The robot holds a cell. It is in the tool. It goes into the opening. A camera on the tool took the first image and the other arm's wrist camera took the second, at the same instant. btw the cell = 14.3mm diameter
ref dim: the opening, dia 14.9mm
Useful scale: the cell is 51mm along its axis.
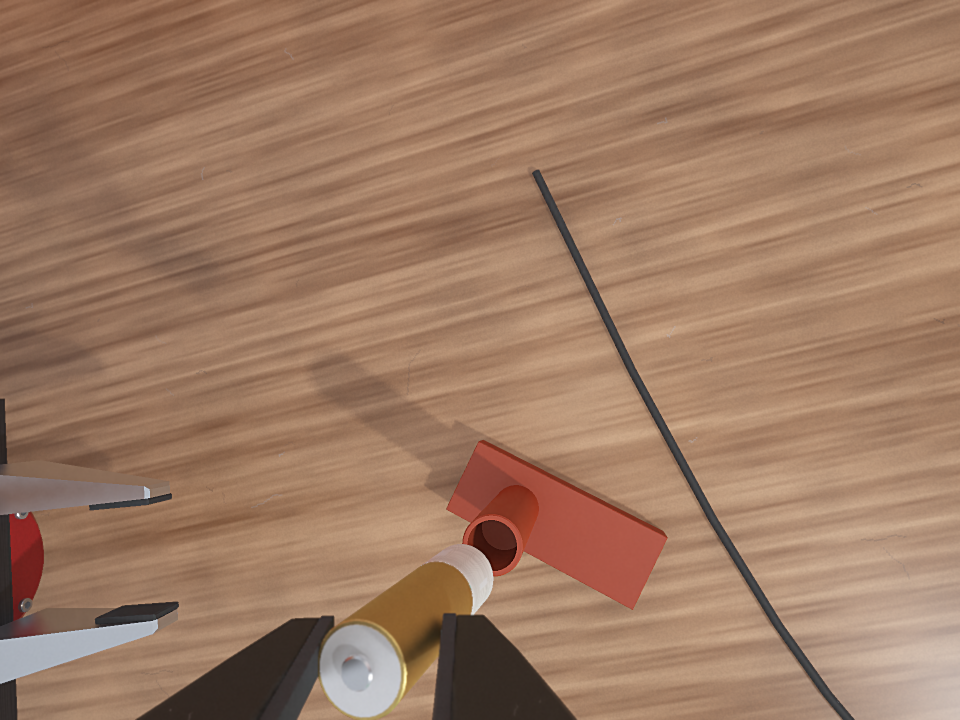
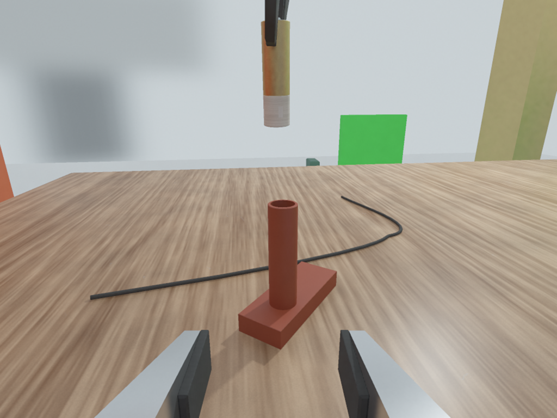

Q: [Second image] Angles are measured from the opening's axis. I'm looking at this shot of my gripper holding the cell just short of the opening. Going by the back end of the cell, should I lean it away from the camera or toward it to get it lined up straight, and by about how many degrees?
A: Away from the camera, 6°
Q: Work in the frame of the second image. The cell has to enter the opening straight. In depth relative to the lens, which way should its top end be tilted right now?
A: Away from the lens
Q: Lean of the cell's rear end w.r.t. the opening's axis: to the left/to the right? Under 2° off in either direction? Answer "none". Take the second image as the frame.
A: none
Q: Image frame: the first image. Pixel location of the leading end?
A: (462, 576)
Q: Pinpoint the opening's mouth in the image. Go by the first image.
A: (492, 545)
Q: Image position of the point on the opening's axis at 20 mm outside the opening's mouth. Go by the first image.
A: (481, 562)
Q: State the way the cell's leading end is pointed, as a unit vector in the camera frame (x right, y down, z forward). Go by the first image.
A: [0.27, 0.07, 0.96]
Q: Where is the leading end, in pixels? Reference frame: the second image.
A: (276, 125)
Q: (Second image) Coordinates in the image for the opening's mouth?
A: (282, 203)
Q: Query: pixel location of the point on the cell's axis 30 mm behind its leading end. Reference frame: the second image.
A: (276, 65)
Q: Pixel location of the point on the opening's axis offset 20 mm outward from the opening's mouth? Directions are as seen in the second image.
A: (282, 170)
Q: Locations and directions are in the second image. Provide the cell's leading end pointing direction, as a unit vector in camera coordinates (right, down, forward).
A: [0.01, 0.91, 0.41]
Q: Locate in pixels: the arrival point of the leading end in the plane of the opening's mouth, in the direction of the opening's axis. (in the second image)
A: (277, 203)
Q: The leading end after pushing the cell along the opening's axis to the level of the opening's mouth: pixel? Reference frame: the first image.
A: (492, 534)
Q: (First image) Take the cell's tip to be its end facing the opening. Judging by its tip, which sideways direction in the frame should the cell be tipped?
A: Left
